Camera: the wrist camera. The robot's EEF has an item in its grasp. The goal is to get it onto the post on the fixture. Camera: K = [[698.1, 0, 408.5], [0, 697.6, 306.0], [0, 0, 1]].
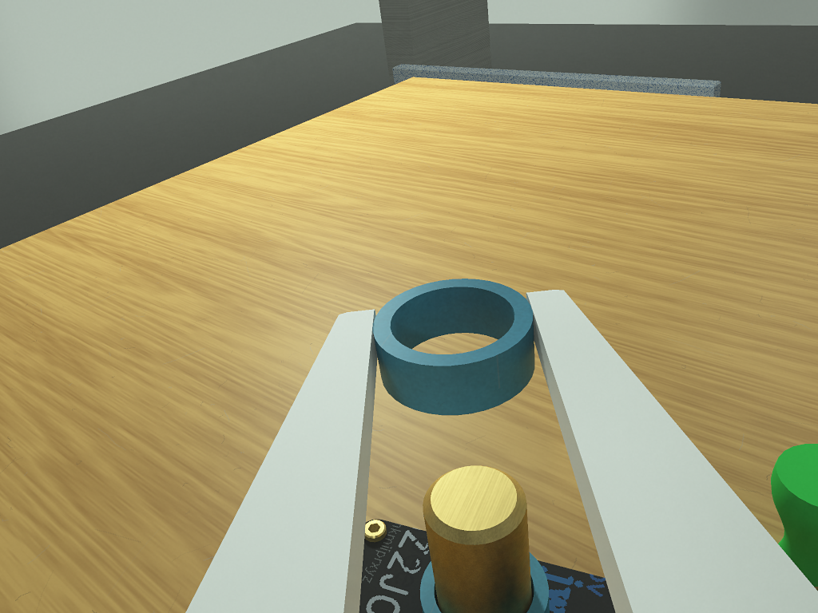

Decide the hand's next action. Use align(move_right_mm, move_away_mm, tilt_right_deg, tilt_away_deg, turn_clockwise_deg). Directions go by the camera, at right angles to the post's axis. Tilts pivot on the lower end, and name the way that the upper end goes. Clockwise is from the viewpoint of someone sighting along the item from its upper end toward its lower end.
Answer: align(0.3, -4.9, 0, 0, 0)
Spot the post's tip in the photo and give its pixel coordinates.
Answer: (473, 496)
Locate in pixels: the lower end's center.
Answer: (457, 366)
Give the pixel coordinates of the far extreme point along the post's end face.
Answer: (470, 465)
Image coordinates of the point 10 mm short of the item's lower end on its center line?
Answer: (452, 322)
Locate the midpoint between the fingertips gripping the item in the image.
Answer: (451, 312)
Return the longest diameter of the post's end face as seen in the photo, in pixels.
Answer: 86
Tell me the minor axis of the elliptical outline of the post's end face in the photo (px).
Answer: 65
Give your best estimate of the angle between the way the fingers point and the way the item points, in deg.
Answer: 87
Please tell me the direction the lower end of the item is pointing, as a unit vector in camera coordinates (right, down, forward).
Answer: [0.13, 0.85, 0.51]
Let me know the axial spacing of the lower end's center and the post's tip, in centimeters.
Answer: 3.03
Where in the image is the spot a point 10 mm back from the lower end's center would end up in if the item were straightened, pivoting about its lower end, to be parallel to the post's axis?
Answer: (452, 322)
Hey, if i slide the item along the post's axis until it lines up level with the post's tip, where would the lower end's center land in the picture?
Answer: (470, 479)
